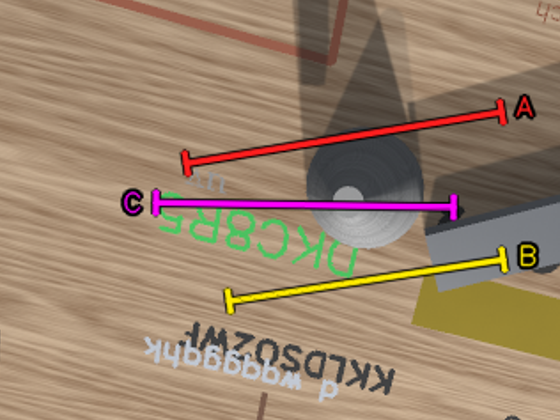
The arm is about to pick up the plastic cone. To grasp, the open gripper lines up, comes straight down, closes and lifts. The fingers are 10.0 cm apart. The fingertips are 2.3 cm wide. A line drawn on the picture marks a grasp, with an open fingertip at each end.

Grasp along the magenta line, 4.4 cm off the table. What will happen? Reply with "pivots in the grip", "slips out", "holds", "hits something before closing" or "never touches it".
holds
